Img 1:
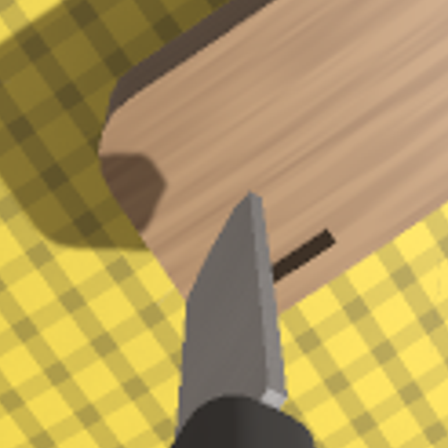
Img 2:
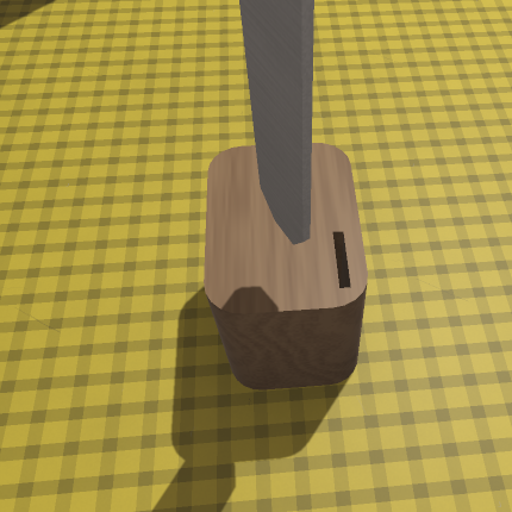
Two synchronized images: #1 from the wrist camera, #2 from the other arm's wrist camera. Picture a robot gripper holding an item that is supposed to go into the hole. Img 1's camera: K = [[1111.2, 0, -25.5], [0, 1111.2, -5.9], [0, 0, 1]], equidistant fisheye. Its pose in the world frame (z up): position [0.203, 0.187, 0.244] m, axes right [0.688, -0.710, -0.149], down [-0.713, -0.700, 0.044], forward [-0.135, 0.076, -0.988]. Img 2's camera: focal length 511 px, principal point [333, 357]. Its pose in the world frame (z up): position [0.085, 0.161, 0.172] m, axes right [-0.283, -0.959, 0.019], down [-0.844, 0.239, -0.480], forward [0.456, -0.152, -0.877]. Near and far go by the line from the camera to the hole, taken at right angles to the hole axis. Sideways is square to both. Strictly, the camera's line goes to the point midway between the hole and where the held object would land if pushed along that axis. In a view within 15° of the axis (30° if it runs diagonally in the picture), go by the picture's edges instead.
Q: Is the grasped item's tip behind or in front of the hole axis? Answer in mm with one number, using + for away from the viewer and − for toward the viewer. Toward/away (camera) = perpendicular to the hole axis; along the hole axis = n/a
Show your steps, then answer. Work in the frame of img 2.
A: Img 2: leading end at [285, 231], hole at [341, 258]
Img 1: leading end at [223, 233], hole at [281, 269]
Let g be the gap along the axis, d the offset away from img 2's camera, and s the offset to the right in img 2
s ≈ -15.8 mm
In img 2 it looks 6.4 mm out along the axis: 0.64 g + 0.77 d + 0.06 s = 6.4
In img 1 it looks -6.4 mm across the axis (right is positive): 0.99 d + 0.12 s = -6.4
Solving: g = 17.0 mm, d = -4.5 mm
Answer: -4.5

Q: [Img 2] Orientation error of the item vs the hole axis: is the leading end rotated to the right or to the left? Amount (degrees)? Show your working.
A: Leading end at [285, 231]
50 mm back along its center line: [276, 56]
If it were straight, that would be at [268, 41]
The difference has a component of 8.4 px to the right
At about 5.55 px/mm, that's 8.4 / 5.55 = 1.5 mm
Its tail end leans asin(1.5 / 50) = 2° that way, so its leading end points to the left
Answer: 2° left

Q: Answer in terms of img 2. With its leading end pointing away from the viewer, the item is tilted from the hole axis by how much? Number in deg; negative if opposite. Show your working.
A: If it were straight, the item would be seen about 43° from end-on
It's seen about 37° from end-on
Its tail end leans 43 - 37 = 6° toward the viewer, so its leading end points away from the viewer
Answer: 6

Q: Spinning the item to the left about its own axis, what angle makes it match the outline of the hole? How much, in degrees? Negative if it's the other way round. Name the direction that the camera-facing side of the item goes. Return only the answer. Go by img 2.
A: 29

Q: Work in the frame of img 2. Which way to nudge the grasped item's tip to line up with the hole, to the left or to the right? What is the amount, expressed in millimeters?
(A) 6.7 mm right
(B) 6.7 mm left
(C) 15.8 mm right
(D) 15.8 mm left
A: C
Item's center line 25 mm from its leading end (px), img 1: [224, 290]
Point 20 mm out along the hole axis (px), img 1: [295, 303]
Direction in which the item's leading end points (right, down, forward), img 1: [0.21, -0.11, 0.97]
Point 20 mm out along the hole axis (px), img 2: [344, 210]
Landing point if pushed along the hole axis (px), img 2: [289, 271]
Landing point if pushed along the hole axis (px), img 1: [216, 209]

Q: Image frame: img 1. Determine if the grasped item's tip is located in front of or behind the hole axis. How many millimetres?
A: 14.7 mm in front

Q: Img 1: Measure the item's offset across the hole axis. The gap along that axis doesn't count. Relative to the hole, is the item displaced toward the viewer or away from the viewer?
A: Toward the viewer
